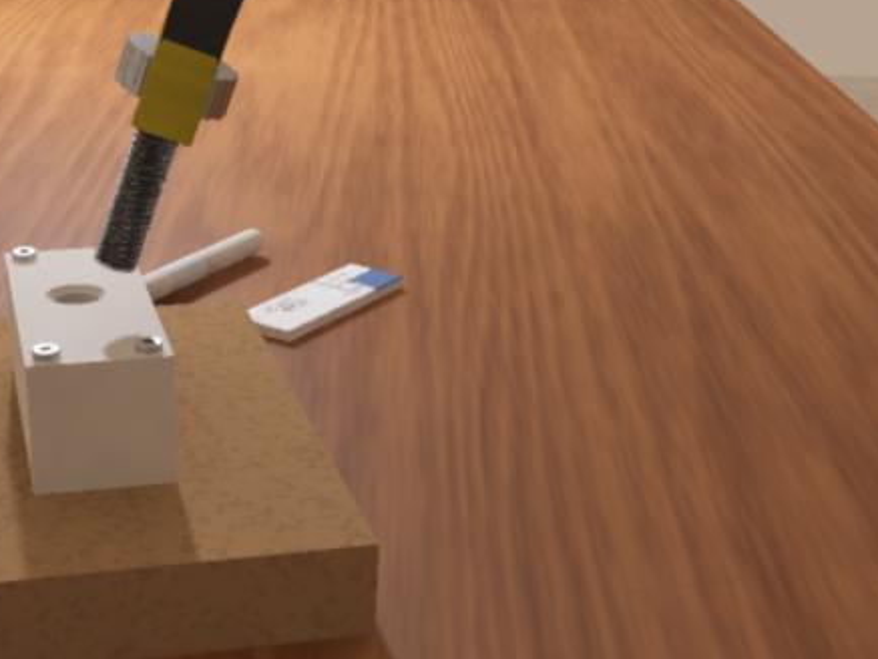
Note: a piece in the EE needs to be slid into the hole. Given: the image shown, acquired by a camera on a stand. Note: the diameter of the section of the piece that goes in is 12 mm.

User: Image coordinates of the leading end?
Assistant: (114, 263)
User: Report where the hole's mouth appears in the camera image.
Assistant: (75, 294)
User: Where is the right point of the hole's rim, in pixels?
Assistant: (98, 293)
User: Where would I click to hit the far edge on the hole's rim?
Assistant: (75, 286)
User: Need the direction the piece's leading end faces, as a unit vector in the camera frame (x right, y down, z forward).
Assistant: [-0.35, 0.84, 0.42]
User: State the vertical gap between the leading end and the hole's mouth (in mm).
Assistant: 12.8 mm
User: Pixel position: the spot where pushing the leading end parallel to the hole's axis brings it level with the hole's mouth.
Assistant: (116, 309)
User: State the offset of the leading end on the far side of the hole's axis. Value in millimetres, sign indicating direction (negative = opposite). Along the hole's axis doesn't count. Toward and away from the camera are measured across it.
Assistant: -13.4
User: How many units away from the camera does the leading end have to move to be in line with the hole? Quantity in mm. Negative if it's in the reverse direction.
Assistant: 13.4
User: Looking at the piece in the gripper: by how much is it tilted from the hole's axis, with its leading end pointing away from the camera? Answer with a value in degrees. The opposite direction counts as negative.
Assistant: 3.3
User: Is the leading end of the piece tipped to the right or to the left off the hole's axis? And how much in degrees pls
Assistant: left, 19.5°
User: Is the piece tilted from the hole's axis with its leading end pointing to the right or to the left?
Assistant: left
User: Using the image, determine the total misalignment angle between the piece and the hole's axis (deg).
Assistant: 19.7°
